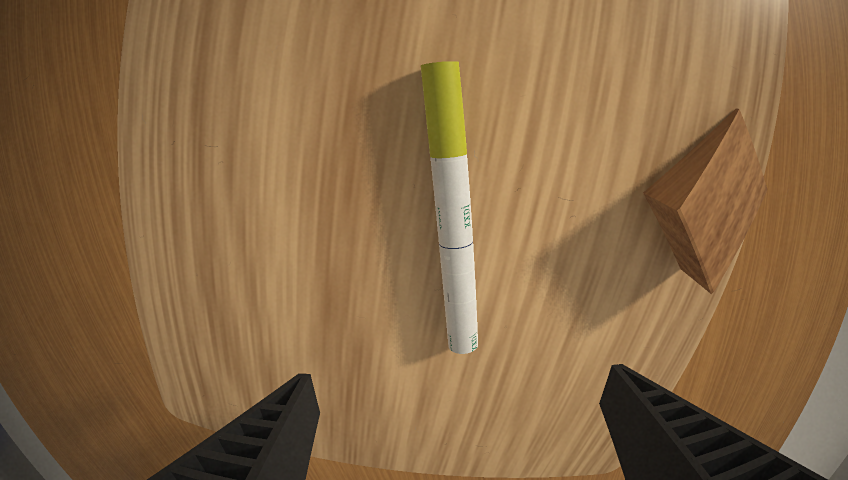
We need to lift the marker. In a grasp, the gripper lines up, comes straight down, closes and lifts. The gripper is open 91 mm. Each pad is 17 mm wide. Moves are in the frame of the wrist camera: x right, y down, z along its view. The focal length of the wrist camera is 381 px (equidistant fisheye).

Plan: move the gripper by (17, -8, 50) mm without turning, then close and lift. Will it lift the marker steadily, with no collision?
No.
